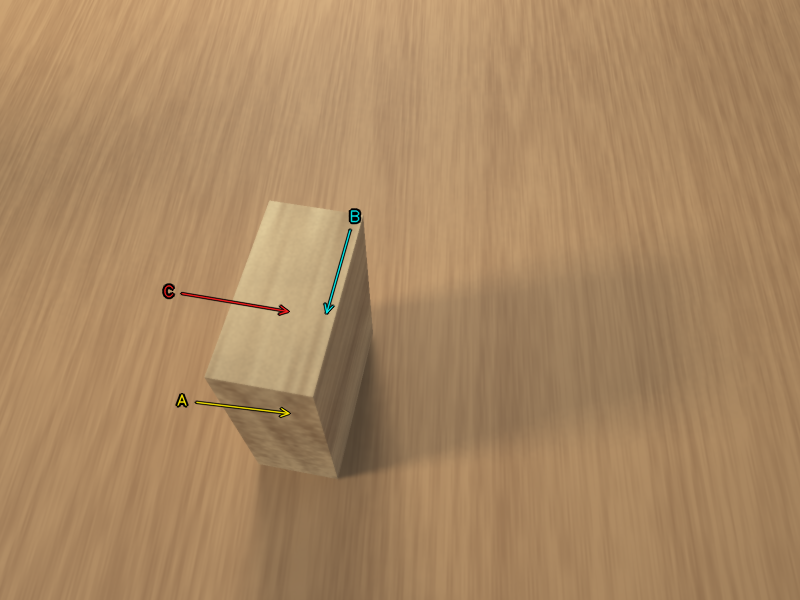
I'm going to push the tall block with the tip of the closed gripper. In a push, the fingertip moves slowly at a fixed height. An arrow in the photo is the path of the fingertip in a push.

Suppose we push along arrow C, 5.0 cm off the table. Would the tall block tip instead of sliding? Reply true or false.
true
